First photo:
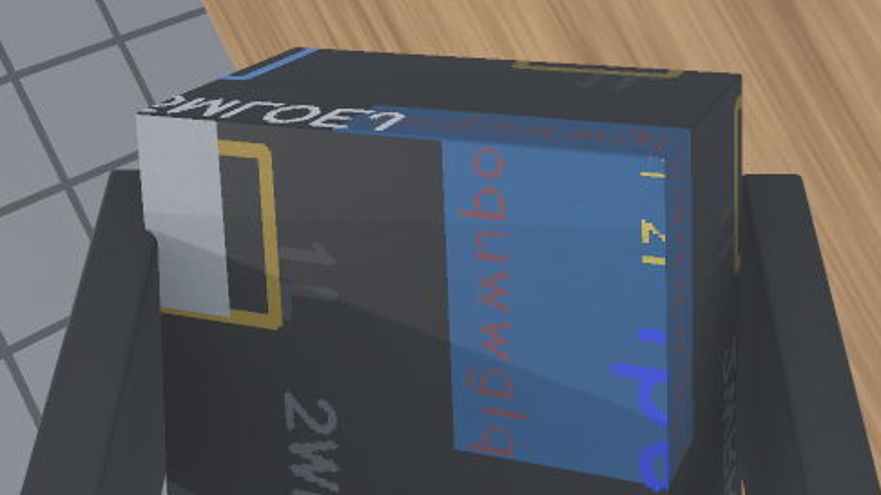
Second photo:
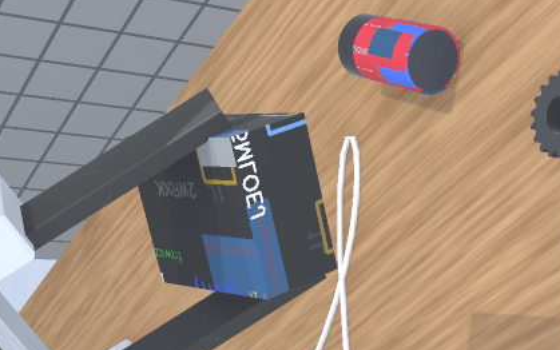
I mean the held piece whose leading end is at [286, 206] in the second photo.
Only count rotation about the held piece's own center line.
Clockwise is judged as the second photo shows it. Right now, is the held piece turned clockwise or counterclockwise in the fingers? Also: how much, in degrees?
clockwise, 24°
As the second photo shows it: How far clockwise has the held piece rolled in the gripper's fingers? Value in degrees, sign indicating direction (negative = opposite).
24
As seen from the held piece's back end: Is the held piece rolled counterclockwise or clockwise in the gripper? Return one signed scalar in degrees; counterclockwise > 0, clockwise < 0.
24
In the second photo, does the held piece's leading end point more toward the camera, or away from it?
toward
